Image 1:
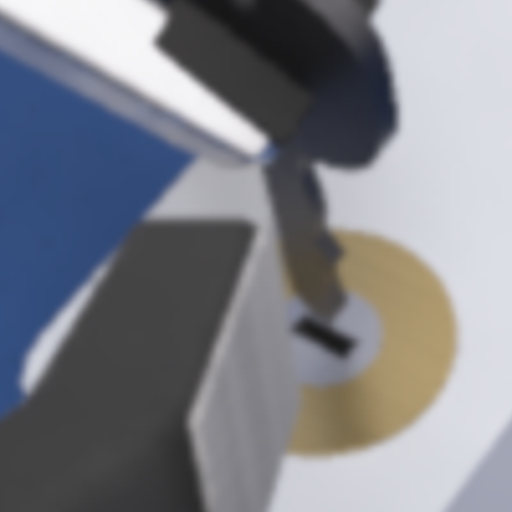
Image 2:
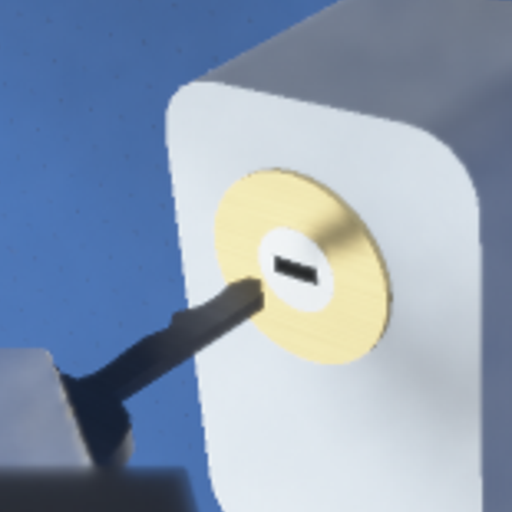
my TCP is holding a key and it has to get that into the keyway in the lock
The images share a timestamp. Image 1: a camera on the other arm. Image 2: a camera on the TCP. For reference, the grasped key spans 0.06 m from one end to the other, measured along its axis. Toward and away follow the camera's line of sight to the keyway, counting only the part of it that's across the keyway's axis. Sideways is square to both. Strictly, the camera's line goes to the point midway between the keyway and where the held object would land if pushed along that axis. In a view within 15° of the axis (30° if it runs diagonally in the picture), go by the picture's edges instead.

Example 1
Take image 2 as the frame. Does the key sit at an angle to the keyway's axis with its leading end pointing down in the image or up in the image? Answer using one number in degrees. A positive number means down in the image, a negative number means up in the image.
1

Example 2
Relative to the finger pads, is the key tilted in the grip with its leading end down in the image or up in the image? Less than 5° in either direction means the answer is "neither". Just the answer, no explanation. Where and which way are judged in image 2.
Up

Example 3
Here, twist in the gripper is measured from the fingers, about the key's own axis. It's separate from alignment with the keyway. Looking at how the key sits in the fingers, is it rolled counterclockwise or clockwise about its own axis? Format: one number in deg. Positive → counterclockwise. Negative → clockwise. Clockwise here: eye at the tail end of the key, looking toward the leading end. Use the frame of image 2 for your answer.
0

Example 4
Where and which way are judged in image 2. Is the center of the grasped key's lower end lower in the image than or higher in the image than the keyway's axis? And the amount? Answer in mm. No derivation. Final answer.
Higher, 1.3 mm
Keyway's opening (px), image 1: (324, 336)
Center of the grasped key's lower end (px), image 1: (329, 313)
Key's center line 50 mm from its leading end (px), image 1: (259, 19)
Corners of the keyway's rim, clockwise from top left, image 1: (303, 312), (359, 342), (345, 360), (289, 331)
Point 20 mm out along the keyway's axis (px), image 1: (302, 233)
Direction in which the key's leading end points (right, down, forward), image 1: [0.02, 0.51, 0.86]
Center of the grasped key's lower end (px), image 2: (257, 285)
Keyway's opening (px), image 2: (295, 270)
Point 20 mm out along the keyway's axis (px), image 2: (200, 334)
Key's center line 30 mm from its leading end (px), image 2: (105, 383)
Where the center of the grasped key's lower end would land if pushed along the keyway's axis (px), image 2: (286, 265)
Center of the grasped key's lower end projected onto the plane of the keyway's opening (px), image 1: (335, 344)
